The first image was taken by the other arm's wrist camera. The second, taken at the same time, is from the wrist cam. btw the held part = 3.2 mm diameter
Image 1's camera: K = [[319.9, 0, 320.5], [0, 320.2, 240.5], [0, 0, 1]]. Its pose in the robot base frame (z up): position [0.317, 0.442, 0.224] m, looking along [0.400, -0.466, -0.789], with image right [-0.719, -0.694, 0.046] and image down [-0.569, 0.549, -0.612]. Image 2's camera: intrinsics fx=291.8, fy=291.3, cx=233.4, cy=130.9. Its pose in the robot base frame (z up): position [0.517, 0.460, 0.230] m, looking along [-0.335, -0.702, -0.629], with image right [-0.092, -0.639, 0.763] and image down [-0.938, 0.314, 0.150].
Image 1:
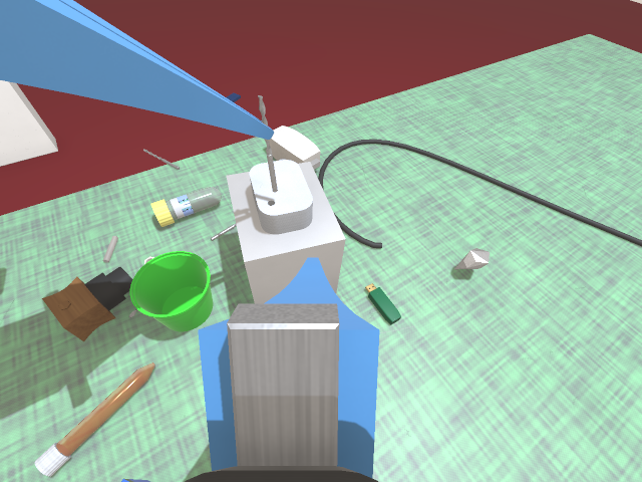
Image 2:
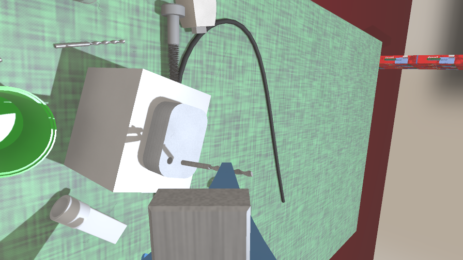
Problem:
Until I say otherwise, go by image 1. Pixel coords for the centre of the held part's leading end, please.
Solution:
[275, 190]
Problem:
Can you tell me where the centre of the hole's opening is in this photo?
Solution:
[271, 202]
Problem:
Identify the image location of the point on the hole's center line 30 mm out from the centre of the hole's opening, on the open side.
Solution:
[267, 165]
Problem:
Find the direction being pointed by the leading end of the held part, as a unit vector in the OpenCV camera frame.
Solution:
[0.02, 0.68, 0.73]
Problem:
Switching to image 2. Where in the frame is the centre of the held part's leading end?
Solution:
[182, 162]
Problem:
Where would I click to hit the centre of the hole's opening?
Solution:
[170, 160]
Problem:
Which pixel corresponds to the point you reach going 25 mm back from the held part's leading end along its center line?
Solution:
[208, 166]
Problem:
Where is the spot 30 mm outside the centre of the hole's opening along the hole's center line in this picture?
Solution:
[200, 171]
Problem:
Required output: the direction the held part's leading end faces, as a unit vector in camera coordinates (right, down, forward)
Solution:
[-0.76, -0.04, 0.65]
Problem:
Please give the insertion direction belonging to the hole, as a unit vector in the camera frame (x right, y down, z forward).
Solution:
[-0.76, -0.15, 0.63]
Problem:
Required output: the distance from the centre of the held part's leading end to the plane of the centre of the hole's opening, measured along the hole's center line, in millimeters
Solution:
8.6
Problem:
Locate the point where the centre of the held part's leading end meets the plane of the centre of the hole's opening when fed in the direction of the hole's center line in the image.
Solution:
[174, 159]
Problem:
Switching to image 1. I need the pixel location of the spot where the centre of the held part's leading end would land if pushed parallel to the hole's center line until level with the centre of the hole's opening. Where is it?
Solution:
[276, 200]
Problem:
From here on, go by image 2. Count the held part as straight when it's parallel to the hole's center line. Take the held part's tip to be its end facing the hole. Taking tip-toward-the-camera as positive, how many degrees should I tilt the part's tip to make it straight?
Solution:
3.0 degrees
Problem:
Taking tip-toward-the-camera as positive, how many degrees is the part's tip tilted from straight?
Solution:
-3.0 degrees
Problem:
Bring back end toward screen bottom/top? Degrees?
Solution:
Toward screen bottom, 5.7°
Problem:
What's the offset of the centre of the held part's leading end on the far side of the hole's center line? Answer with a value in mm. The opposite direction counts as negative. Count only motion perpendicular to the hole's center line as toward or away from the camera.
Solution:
+3.2
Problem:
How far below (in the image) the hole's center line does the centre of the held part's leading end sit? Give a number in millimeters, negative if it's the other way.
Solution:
-1.5
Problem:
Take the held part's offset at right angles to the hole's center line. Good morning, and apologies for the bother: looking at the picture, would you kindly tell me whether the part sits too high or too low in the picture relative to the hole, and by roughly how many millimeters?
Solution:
Too high, by 1.5 mm
